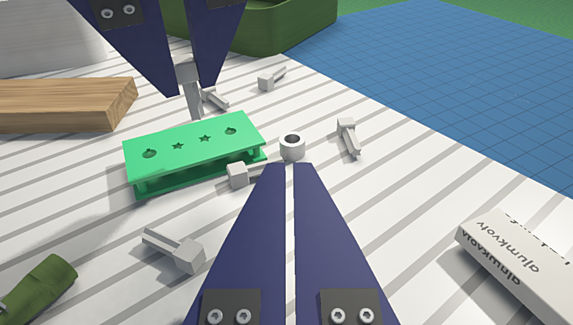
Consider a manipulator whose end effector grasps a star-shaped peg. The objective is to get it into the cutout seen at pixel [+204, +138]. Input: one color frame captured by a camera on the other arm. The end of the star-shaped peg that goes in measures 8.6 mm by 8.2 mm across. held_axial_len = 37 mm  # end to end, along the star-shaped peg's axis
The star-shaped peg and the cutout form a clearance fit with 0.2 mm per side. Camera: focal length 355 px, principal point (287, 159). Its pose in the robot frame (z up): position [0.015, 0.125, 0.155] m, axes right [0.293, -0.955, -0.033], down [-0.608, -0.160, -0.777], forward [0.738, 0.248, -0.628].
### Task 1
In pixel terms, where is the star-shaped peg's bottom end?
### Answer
(197, 117)
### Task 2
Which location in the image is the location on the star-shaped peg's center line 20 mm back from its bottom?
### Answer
(189, 87)
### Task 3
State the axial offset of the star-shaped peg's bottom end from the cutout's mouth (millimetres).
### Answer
28.7
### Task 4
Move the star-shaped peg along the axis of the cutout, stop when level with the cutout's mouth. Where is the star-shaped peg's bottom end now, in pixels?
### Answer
(206, 155)
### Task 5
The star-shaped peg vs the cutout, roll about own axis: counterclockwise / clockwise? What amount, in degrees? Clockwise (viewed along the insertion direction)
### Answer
Hard to tell from this view: probably between 18° clockwise and 14° counterclockwise. A closer look or another angle would help.
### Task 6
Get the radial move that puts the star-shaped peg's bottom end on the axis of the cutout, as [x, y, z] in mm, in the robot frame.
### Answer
[16.6, 9.6, 0.0]
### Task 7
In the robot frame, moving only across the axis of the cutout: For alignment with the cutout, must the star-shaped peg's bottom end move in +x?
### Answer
Yes
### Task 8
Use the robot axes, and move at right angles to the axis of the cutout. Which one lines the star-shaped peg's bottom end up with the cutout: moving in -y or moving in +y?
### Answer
+y
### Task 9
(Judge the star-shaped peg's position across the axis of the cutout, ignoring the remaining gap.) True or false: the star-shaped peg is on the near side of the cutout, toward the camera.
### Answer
True
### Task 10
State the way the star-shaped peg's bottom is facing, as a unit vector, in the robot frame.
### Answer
[0.05, 0.00, -1.00]
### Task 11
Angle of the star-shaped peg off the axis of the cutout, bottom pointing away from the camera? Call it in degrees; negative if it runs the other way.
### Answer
+3
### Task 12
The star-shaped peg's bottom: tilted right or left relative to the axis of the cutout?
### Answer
Right
